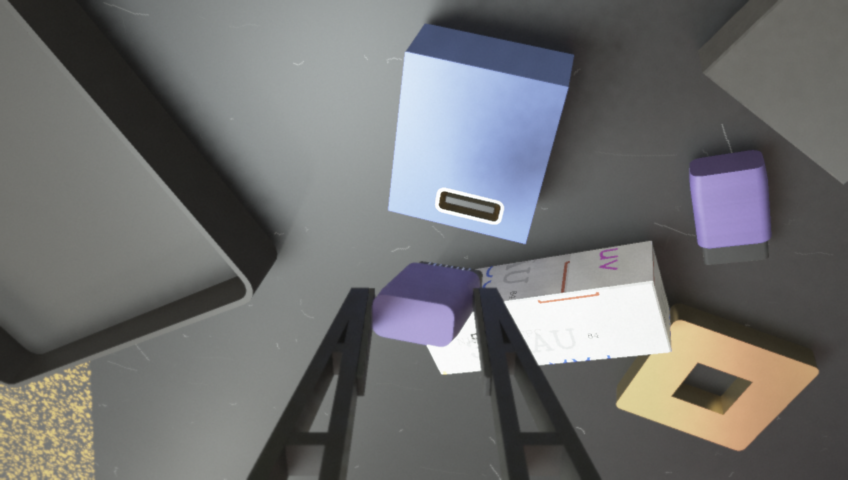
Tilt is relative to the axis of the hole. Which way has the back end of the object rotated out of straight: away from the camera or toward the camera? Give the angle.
Toward the camera, 20.1°
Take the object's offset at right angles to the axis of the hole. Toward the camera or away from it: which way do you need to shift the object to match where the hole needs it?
Toward
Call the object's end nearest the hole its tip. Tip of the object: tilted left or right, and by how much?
Right by 8.5°
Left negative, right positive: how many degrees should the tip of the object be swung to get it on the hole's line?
-8.5°
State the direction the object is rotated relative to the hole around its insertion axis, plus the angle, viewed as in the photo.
counterclockwise, 8.9°
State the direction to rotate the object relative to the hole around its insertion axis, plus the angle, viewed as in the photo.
clockwise, 8.9°
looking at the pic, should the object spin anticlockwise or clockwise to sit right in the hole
clockwise
